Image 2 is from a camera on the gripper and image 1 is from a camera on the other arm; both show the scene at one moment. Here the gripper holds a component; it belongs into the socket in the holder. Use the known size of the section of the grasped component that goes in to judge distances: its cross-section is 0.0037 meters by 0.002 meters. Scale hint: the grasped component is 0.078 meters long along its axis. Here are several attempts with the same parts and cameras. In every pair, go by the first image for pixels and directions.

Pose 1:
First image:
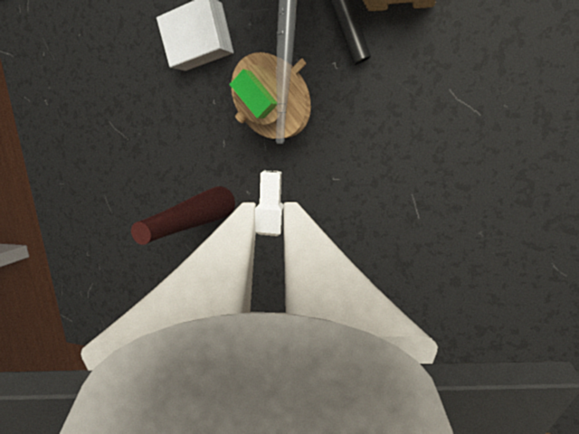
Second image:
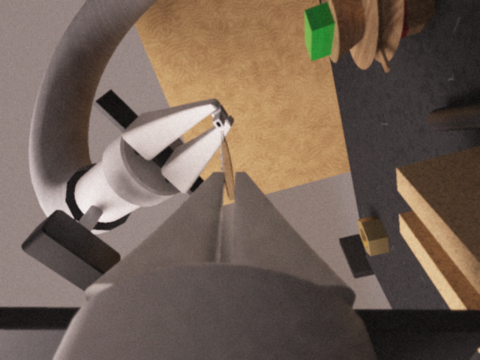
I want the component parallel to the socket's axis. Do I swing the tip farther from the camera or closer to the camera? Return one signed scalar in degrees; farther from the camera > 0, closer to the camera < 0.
7

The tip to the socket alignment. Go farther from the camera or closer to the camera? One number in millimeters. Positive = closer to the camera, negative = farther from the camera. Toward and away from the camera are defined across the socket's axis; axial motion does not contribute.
1.5
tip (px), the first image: x=279, y=143
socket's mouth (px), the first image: x=271, y=172

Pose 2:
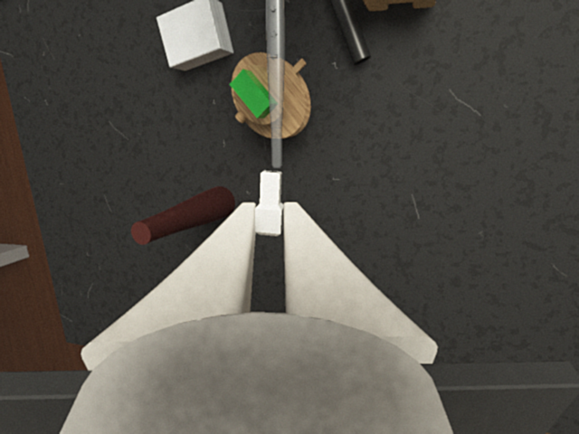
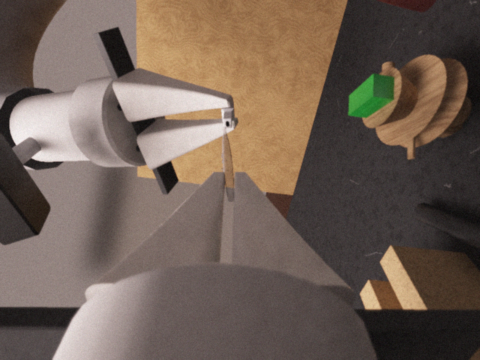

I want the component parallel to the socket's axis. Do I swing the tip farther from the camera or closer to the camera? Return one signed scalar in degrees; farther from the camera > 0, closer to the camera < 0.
5

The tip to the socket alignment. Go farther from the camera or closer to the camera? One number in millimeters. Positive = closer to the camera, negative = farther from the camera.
-2.5
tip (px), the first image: x=276, y=167
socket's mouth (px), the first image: x=271, y=172

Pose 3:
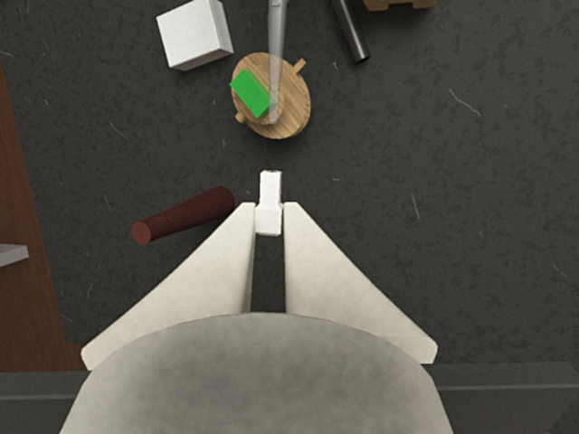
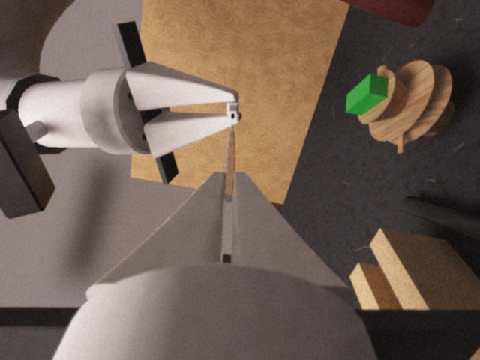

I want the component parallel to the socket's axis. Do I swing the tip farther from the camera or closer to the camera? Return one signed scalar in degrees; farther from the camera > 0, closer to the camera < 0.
0

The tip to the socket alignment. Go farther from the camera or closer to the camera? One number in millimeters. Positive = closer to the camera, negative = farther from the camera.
0.0
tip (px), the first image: x=273, y=123
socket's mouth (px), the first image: x=271, y=172
